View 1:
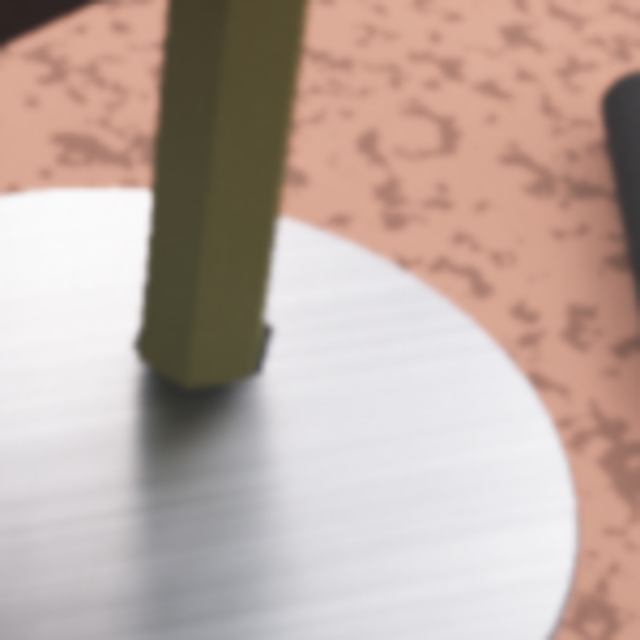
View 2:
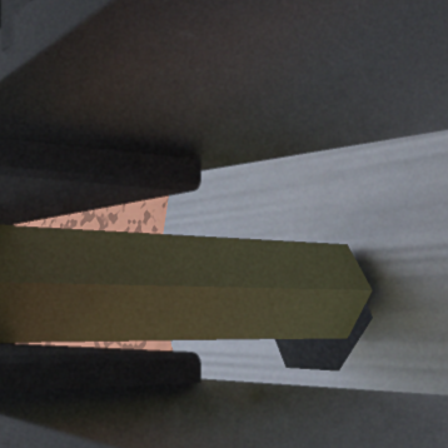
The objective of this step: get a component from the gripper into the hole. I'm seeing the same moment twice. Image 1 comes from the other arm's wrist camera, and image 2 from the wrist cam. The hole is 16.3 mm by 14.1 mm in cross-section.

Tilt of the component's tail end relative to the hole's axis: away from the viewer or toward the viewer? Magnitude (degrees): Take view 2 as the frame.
away, 1°
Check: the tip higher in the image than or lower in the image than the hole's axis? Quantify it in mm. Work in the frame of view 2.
higher, 3.5 mm
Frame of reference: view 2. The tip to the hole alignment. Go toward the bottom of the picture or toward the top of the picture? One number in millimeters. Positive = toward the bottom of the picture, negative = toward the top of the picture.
3.5
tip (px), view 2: (323, 291)
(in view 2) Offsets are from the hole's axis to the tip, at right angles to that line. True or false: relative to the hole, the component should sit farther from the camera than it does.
True
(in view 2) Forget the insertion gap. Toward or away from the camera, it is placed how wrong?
Too much toward the camera
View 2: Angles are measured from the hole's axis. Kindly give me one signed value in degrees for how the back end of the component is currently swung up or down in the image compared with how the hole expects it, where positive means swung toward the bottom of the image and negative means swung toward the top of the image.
+8°
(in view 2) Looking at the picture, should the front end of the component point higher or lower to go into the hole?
lower
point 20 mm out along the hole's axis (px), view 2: (209, 296)
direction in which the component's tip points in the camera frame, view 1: [-0.02, 0.78, 0.62]
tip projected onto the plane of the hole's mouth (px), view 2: (329, 293)
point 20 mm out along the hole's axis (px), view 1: (224, 179)
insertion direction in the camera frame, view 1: [-0.02, 0.69, 0.72]
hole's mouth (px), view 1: (203, 337)
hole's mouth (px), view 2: (316, 317)
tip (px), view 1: (199, 351)
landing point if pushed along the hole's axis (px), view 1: (198, 359)
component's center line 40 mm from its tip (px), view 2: (76, 287)
